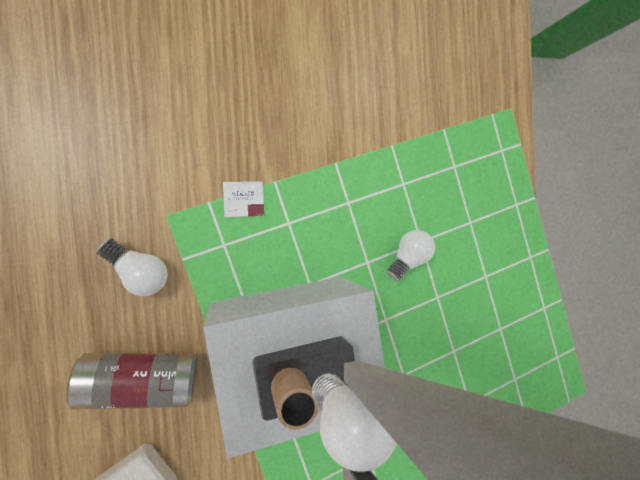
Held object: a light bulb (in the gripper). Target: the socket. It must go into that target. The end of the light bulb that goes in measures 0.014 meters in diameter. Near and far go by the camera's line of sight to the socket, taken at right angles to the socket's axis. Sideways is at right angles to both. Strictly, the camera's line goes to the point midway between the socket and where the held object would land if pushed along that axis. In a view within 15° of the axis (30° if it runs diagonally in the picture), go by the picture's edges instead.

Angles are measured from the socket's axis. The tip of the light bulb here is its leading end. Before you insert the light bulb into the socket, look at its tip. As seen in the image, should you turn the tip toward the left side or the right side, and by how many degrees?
The right side, 6 degrees

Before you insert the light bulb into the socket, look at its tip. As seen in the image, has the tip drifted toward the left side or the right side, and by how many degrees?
The left side, 6 degrees

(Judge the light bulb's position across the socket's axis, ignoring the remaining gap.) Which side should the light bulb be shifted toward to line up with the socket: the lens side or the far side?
the far side

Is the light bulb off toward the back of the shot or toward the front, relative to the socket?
Toward the front

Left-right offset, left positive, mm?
-15 mm

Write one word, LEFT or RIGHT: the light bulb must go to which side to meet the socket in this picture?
LEFT

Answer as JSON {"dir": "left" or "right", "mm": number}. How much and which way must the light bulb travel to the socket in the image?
{"dir": "left", "mm": 15}
